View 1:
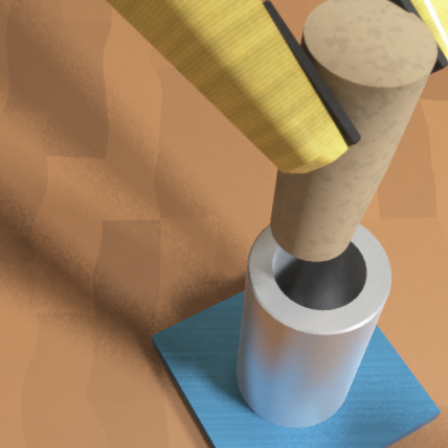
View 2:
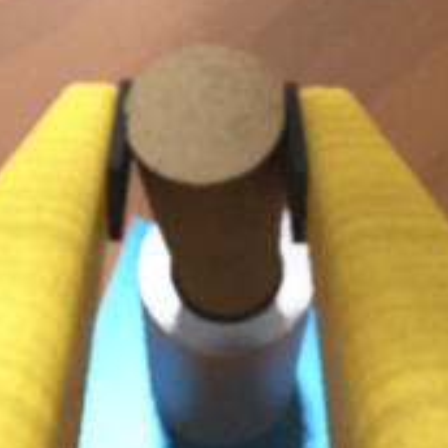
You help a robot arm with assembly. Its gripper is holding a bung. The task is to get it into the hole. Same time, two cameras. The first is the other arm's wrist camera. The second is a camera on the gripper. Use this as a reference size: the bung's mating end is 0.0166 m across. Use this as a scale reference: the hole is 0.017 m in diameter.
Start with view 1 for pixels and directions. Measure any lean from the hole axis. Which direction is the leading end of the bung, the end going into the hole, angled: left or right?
left
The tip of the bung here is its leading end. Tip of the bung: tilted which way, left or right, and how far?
3° to the left
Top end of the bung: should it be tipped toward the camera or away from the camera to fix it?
toward
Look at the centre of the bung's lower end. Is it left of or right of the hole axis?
left
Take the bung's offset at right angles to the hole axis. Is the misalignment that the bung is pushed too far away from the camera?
Yes
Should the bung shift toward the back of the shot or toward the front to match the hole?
Toward the front
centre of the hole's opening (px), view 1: x=319, y=268
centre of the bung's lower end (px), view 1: x=310, y=227
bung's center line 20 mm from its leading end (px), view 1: x=335, y=149
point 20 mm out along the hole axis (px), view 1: x=335, y=204
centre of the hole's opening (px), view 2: x=226, y=268
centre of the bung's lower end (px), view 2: x=227, y=266
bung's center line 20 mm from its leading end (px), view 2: x=217, y=199
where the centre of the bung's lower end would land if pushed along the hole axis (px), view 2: x=226, y=291
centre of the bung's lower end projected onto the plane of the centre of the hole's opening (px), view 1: x=304, y=256
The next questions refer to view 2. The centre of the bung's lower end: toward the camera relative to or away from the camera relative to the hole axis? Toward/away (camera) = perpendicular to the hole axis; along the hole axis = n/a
toward
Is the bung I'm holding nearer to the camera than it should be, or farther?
It's nearer than it should be.
